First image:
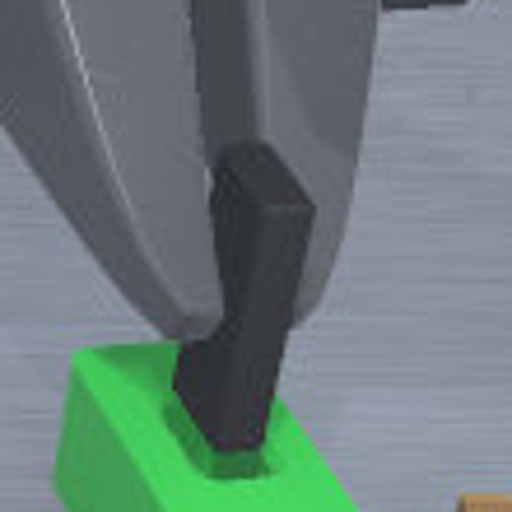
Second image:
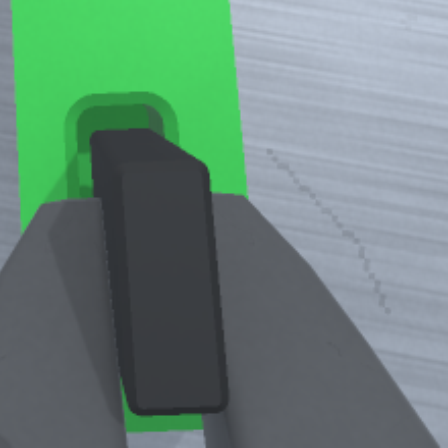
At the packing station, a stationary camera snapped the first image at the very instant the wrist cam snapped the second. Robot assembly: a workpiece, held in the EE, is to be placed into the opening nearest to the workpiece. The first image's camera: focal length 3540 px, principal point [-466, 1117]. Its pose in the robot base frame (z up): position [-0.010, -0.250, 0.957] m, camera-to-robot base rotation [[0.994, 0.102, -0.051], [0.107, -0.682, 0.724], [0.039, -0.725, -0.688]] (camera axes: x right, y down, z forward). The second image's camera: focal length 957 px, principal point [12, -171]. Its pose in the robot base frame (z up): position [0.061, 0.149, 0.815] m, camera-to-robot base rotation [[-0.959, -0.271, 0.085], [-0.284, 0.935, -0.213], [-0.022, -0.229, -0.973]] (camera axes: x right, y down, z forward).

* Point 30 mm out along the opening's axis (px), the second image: [161, 253]

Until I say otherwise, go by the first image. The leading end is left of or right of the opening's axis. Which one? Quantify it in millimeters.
0 mm
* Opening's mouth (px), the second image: [125, 198]
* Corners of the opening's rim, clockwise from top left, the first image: [156, 396], [225, 389], [279, 469], [208, 476]
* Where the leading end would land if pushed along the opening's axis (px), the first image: [214, 428]

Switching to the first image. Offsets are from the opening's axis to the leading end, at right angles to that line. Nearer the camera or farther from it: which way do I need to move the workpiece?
Nearer the camera.

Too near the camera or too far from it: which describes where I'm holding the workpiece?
Too far from it.
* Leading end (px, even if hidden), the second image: [127, 210]
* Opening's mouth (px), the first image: [216, 432]
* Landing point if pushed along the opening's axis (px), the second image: [126, 208]

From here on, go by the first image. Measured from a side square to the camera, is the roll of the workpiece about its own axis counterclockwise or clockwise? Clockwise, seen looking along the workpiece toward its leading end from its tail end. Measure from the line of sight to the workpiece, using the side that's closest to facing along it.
Counterclockwise
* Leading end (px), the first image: [215, 420]
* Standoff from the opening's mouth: 1 mm
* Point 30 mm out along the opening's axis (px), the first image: [257, 229]
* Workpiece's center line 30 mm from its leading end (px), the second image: [160, 268]
